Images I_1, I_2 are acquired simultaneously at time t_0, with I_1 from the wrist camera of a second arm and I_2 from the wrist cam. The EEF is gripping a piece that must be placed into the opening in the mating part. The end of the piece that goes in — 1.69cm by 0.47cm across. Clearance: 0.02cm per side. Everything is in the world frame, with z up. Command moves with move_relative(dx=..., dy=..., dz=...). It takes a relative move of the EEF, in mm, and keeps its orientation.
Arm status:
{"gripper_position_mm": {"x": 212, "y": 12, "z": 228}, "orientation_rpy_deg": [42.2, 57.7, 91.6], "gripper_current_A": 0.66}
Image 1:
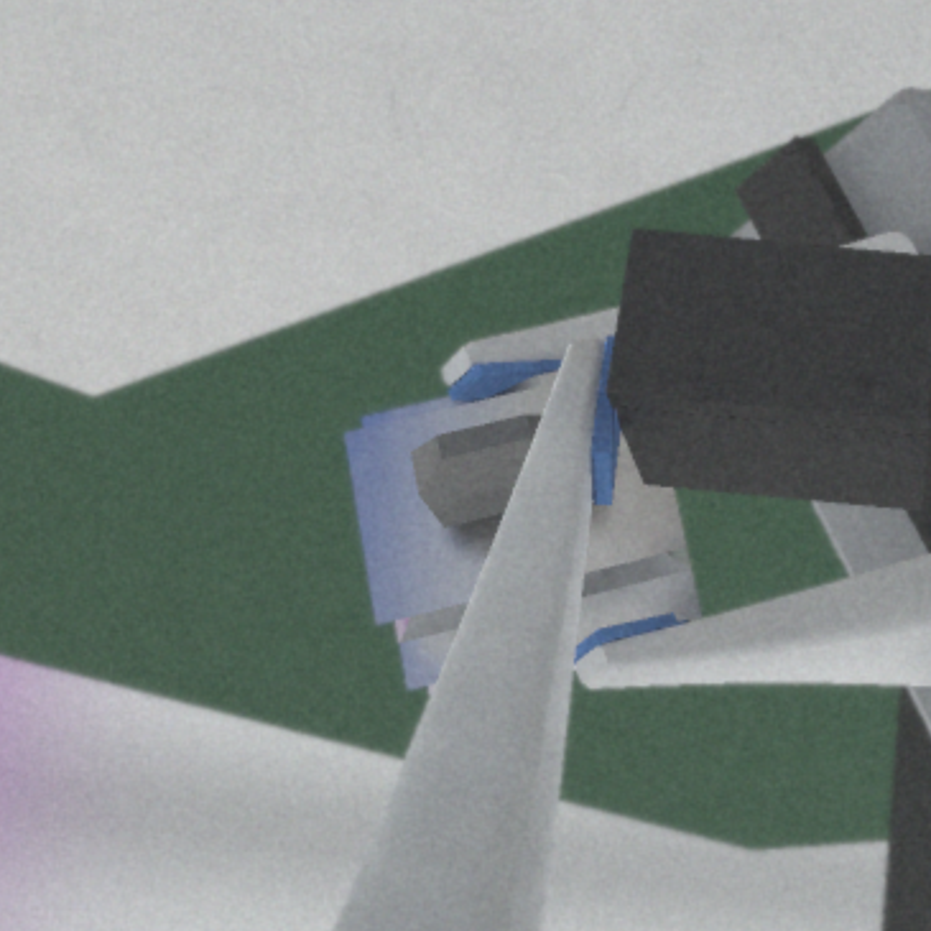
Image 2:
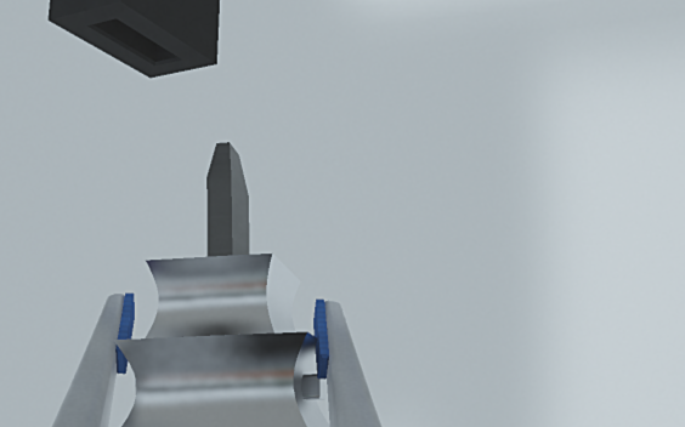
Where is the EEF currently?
{"x": 212, "y": 12, "z": 228}
